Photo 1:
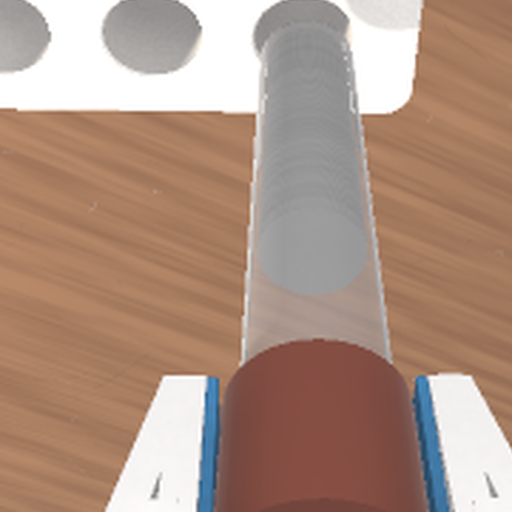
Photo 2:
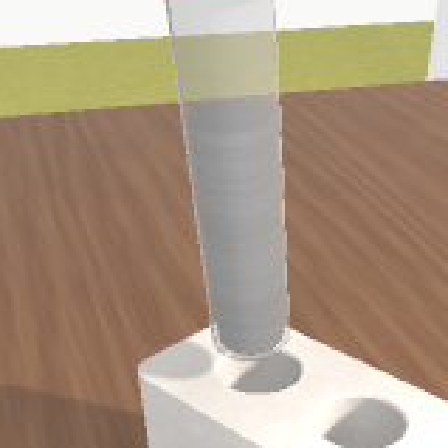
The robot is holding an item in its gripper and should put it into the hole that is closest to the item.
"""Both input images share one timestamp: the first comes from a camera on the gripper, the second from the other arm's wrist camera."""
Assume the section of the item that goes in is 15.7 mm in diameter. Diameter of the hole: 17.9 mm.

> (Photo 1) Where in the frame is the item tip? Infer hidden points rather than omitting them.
(306, 57)

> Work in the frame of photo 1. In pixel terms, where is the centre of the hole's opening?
(304, 39)

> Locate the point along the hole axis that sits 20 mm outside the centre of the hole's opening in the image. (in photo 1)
(309, 117)

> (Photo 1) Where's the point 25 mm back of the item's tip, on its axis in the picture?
(309, 152)

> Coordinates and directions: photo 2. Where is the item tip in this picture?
(251, 339)

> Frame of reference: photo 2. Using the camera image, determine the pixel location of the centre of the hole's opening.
(258, 368)

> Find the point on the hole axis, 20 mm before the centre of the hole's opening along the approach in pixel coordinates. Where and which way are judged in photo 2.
(257, 281)

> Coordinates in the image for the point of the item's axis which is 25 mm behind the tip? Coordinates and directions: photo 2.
(241, 225)

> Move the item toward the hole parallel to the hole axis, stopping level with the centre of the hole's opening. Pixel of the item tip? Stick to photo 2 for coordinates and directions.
(252, 372)

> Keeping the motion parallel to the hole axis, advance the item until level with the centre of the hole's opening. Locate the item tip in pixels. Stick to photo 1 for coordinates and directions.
(304, 29)

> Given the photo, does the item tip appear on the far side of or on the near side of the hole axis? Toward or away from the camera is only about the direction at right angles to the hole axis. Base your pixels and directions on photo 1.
near side

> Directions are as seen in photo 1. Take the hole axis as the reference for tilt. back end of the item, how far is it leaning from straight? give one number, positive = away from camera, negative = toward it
-7°

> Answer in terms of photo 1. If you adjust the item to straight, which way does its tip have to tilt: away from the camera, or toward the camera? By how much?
Toward the camera, 7 degrees

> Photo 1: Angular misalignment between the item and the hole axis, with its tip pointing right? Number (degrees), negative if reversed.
1
